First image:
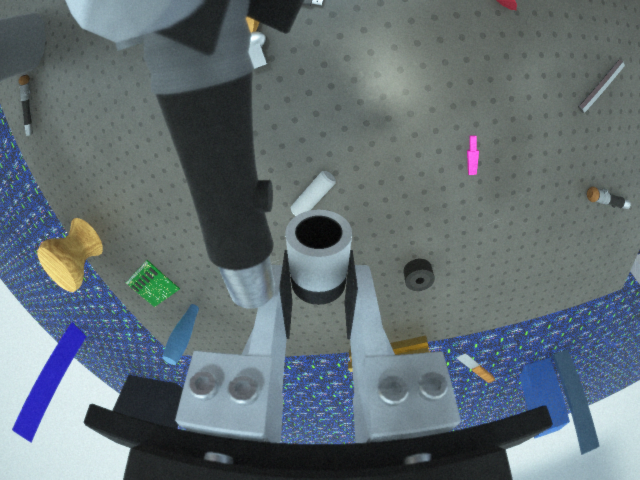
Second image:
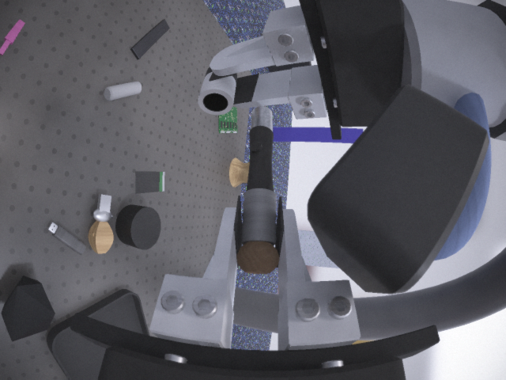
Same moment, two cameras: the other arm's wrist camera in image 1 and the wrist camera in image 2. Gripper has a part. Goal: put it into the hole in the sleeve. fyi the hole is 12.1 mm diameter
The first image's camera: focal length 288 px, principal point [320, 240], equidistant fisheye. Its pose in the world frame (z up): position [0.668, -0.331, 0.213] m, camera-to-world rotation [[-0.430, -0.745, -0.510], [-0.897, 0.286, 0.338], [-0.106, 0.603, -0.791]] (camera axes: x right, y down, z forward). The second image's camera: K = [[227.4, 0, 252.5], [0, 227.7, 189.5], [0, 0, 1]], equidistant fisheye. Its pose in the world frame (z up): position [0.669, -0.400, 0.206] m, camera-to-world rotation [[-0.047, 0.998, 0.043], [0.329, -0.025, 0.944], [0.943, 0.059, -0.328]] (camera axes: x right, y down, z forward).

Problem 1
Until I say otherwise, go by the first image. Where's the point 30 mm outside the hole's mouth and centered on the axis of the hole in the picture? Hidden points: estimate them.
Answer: [319, 126]

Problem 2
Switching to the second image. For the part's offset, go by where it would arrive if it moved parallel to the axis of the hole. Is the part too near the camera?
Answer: No

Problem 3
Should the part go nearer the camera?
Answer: Yes

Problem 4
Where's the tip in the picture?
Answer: [262, 113]

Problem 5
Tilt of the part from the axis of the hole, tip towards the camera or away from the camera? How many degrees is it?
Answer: 0°

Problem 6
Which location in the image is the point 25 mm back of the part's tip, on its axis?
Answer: [261, 152]

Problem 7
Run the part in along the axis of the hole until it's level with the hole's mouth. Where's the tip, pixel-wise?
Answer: [262, 112]

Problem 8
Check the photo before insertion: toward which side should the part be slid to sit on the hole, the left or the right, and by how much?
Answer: The left, 24 mm

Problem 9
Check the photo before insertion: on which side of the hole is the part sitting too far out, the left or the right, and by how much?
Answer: The right, 24 mm

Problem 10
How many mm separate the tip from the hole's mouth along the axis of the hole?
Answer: 0 mm

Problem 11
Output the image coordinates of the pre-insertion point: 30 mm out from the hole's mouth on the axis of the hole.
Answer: [205, 151]

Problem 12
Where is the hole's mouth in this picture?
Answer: [215, 102]

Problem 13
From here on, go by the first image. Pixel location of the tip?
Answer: [252, 289]

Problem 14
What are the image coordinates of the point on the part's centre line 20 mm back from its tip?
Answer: [234, 225]

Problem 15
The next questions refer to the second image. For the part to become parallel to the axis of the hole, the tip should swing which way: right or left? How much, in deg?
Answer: 0°

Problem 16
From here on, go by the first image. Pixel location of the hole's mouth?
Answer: [318, 231]

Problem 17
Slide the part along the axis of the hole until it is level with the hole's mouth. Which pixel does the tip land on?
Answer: [252, 290]

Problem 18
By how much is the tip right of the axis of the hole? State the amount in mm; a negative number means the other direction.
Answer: -18
